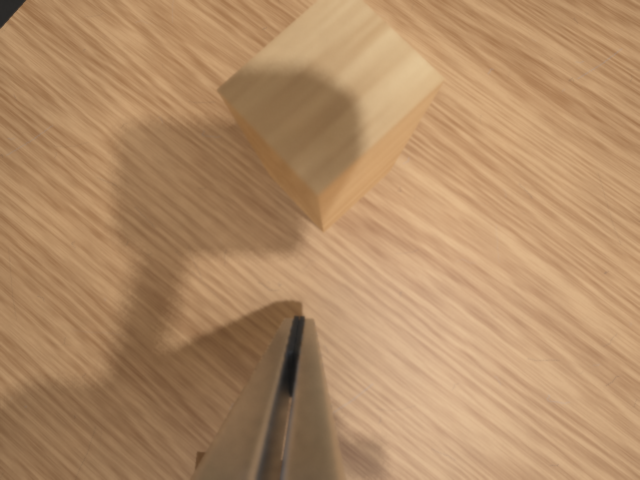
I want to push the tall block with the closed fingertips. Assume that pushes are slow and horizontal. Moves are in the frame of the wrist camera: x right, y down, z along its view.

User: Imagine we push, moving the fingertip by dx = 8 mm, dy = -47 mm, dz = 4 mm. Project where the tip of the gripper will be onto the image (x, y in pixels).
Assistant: [324, 201]

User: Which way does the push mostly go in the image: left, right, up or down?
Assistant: up

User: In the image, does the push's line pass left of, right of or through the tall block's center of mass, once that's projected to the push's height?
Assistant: Through it

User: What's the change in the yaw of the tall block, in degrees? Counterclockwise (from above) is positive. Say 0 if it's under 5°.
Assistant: 0

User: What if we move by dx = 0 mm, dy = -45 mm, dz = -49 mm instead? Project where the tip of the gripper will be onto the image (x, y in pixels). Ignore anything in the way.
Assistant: [284, 181]
